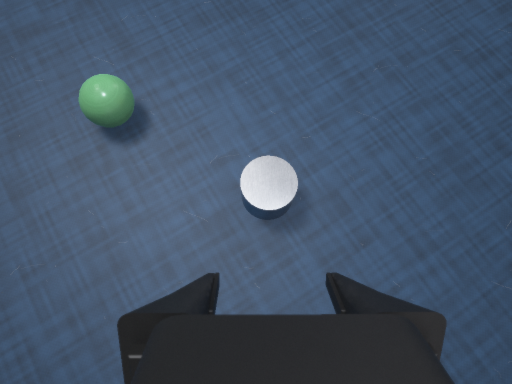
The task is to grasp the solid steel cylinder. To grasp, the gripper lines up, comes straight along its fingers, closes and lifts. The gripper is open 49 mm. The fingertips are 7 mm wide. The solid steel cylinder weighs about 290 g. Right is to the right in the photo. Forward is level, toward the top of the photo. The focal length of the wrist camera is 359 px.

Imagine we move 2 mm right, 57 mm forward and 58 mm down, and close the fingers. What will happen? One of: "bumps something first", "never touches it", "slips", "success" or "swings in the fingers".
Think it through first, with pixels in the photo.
Open fingertips: (232, 197) and (306, 197)
Their height above the table: 38 mm
Way in: clear.
Between the pads: nothing. They close 9 mm short of it.
Answer: never touches it

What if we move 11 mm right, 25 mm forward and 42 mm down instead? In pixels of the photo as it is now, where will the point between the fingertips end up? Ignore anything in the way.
(286, 241)

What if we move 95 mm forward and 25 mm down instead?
(268, 122)

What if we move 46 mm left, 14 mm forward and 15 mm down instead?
(181, 252)

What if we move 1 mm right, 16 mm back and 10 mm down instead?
(274, 313)
